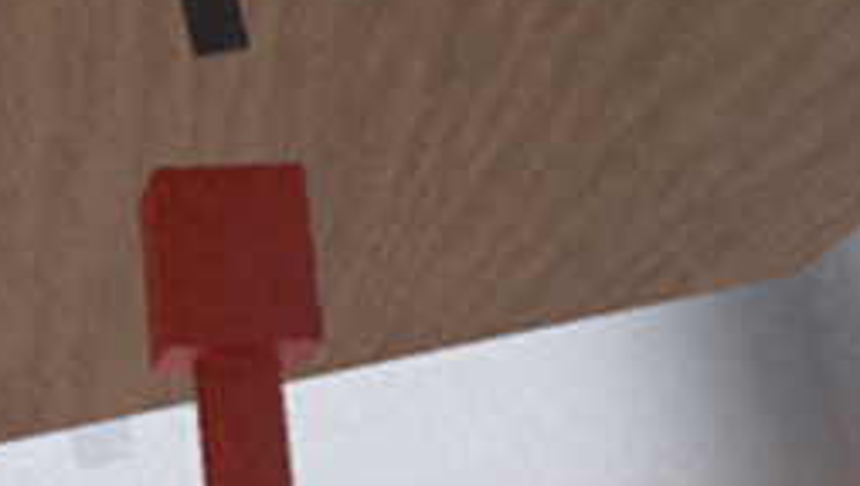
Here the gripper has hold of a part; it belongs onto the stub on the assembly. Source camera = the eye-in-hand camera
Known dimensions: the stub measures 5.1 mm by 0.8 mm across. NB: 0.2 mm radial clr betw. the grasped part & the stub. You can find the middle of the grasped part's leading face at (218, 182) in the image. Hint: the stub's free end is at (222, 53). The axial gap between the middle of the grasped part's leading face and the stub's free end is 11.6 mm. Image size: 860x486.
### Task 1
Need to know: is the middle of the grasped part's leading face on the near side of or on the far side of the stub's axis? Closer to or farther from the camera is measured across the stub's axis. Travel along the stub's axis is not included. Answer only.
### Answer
Near side
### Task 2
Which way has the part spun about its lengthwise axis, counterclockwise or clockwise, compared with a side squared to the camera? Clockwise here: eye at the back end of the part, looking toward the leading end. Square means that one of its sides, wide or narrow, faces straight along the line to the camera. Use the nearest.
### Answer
Clockwise
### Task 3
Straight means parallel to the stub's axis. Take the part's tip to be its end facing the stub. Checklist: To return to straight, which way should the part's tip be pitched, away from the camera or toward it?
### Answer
The tip should be pitched 5° toward the camera.
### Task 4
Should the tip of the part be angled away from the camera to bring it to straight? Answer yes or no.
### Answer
no
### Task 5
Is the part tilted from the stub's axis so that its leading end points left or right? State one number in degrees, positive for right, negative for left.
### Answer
7
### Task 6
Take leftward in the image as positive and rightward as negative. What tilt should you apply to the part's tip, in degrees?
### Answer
7°
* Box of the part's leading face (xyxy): [135, 159, 306, 204]
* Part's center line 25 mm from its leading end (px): (247, 469)
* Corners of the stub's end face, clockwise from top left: (195, 55), (250, 46), (248, 50), (193, 59)
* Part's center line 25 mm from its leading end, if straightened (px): (284, 467)
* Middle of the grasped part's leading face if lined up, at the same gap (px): (251, 179)
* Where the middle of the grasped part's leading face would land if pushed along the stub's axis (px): (189, 55)
